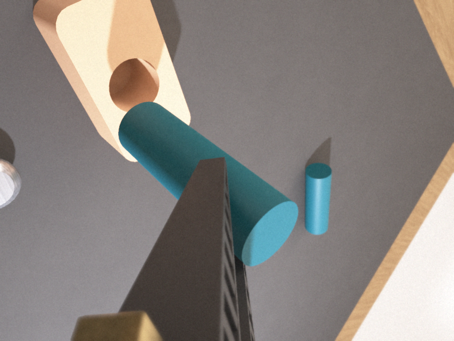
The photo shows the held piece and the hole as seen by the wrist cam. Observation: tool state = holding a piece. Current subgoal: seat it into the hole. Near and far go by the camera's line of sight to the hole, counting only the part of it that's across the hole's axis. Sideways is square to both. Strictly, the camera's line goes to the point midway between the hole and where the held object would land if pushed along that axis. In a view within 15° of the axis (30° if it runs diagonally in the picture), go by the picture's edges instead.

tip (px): [144, 128]
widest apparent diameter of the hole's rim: 55 px
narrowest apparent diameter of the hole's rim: 49 px
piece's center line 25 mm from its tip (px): [171, 151]
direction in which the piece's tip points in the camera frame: [-0.64, -0.49, 0.59]
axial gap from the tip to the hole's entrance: 23 mm
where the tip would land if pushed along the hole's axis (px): [124, 113]
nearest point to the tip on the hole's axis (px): [156, 98]

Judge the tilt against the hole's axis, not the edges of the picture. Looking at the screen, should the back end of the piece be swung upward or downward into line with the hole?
upward

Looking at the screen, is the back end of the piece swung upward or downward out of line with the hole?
downward

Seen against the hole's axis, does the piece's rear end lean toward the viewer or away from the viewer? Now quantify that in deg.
5 deg away

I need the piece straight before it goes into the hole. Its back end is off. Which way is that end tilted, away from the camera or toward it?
Away from the camera.

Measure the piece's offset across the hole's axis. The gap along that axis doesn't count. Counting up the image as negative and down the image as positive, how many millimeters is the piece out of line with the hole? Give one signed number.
+16 mm
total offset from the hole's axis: 16 mm
